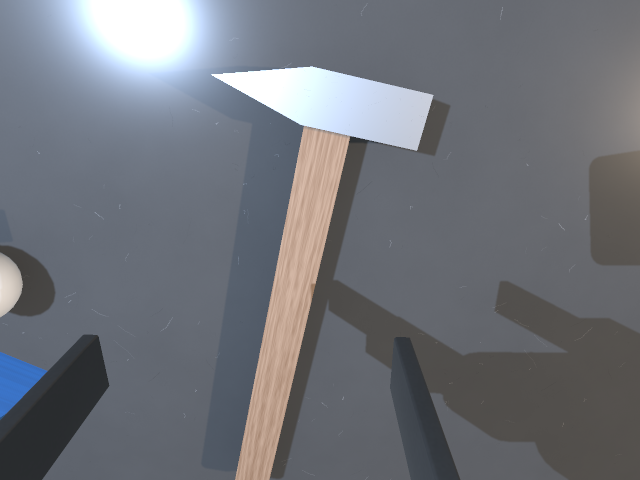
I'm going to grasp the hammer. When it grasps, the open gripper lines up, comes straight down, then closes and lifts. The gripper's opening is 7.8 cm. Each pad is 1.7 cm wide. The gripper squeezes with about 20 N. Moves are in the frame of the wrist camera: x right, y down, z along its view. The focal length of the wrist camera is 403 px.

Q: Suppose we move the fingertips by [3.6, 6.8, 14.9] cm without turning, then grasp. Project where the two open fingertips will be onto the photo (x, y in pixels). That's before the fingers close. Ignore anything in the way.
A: [284, 395] and [405, 396]

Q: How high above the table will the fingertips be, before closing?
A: 0.9 cm

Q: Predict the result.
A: A finger hits the hammer on the way in.

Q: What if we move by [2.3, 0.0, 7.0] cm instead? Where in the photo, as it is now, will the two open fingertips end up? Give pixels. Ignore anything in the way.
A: [239, 313] and [414, 314]

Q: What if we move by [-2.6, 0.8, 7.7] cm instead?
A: [137, 327] and [305, 329]

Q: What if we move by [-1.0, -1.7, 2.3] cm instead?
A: [113, 288] and [350, 290]

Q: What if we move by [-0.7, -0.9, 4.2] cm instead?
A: [145, 302] and [352, 304]

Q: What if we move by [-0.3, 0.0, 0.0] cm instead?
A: [93, 359] and [379, 362]
